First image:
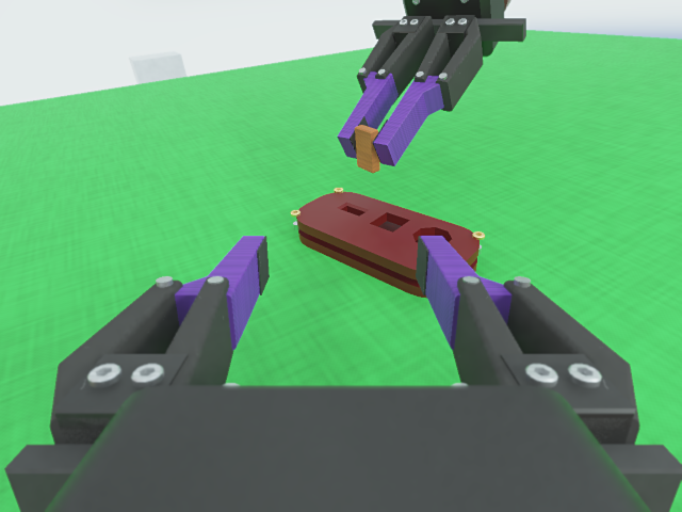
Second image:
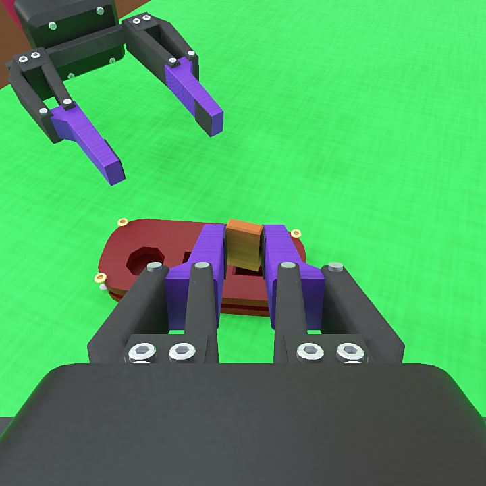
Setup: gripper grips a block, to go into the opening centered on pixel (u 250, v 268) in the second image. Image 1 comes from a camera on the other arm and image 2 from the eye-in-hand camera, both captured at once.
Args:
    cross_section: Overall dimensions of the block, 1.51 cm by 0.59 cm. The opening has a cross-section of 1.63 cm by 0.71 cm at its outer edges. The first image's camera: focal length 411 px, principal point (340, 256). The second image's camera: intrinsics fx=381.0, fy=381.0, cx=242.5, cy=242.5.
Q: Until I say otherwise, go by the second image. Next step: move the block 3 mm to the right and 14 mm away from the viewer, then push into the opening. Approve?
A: Not yet. Tilt the block's top 2° toward the viewer, pivoting on its bottom. Roll it 12° anticlockwise, as seen from its top. Then make that move, and guide it straight in.
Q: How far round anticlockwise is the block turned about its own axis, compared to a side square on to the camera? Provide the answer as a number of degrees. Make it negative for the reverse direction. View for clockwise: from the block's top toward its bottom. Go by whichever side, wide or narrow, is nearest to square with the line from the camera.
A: -16
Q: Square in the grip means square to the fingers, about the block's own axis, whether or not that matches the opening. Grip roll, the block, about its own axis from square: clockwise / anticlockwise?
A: clockwise
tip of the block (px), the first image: (368, 169)
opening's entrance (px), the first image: (352, 208)
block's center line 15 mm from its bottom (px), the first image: (367, 146)
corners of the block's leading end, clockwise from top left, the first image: (359, 167), (364, 165), (378, 171), (372, 173)
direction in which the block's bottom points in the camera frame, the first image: [0.10, 0.81, 0.58]
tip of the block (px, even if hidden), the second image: (244, 264)
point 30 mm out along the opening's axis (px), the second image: (251, 231)
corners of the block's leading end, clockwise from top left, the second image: (231, 257), (259, 264), (256, 271), (229, 264)
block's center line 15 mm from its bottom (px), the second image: (244, 243)
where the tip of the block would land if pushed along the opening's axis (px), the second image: (244, 290)
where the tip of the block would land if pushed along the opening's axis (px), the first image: (369, 201)
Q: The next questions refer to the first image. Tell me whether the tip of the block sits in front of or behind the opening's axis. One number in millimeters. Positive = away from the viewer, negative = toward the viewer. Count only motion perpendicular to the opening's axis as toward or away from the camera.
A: 9
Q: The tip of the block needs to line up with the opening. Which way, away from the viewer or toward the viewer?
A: toward
